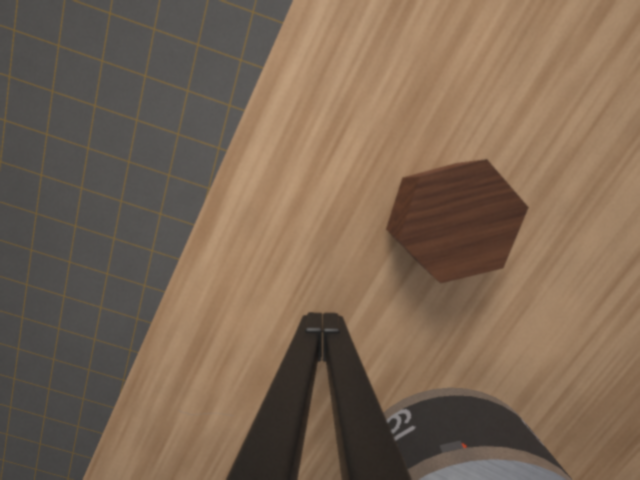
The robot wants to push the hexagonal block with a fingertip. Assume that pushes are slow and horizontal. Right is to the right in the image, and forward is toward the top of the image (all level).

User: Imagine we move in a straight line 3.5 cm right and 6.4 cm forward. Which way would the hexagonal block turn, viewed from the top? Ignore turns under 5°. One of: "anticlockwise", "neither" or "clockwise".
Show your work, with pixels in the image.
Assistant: The push goes from [322, 327] to [416, 171].
In the image, it goes mostly up.
The center of mass is at [449, 219]. Projected to the push's height, it's at [443, 217].
The push's line passes left of the center of mass.
Pushing up, left of the center of mass, turns it clockwise.
Answer: clockwise
